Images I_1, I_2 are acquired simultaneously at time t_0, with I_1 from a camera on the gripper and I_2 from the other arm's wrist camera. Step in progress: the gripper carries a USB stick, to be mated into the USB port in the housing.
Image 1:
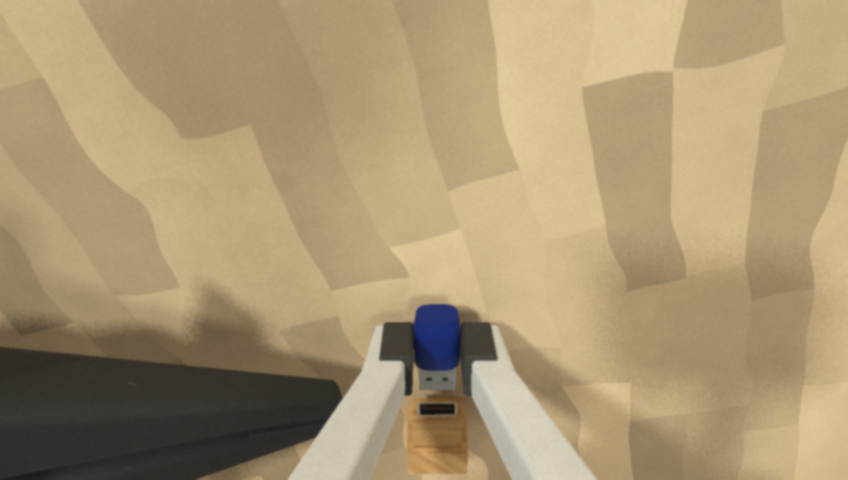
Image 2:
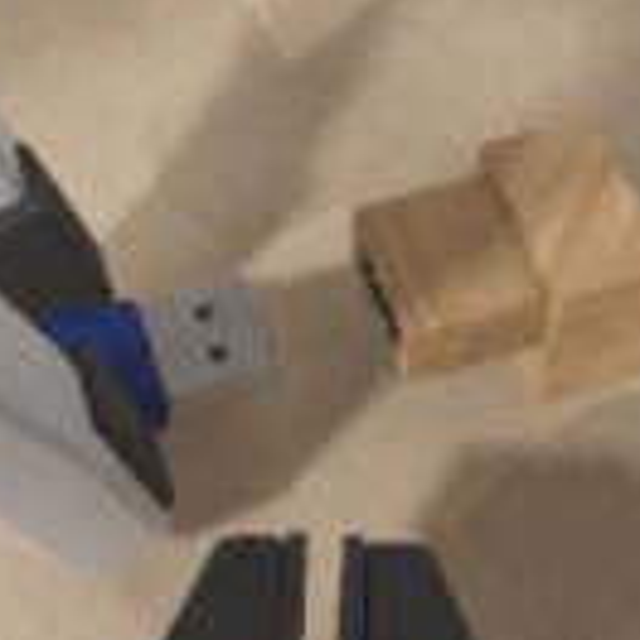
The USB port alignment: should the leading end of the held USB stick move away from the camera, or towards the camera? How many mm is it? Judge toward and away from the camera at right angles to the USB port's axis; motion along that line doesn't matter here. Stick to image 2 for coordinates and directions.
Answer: away, 0.1 mm

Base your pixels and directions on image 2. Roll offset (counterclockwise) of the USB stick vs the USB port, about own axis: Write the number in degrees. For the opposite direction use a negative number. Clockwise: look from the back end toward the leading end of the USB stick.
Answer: 0
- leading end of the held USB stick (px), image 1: (437, 385)
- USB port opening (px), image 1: (437, 409)
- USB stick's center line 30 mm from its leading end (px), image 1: (437, 320)
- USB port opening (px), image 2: (378, 296)
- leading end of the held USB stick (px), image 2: (263, 330)
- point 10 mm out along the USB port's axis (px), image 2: (289, 322)
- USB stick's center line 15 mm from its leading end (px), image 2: (123, 370)
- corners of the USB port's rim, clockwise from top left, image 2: (359, 239), (400, 330), (398, 355), (358, 264)
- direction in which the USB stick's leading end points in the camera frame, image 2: [0.94, -0.24, 0.24]
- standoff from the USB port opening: 12.8 mm
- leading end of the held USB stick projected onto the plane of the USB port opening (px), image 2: (379, 297)
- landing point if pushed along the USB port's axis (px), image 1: (437, 409)
